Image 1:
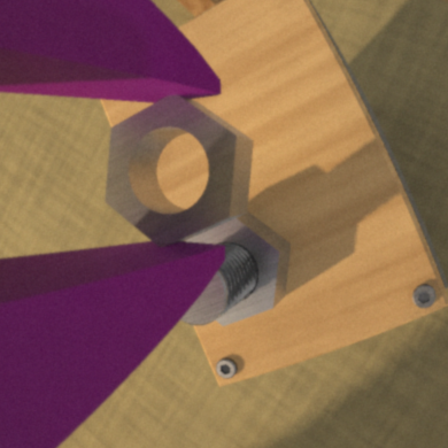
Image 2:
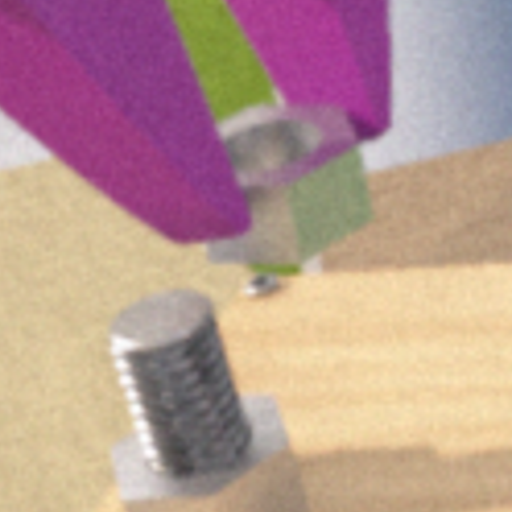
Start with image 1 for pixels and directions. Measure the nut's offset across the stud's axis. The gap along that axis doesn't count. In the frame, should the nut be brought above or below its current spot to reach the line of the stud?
Below
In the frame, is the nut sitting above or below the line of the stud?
Above
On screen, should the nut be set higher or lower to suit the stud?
lower
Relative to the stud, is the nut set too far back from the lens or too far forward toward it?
Too far forward toward the lens, 8 mm.
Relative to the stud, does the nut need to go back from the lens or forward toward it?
Back from the lens, 8 mm.
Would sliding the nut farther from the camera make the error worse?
No
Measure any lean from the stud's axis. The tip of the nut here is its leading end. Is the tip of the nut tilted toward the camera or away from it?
away
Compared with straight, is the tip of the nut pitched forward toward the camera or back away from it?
The tip is pitched back away from the camera.
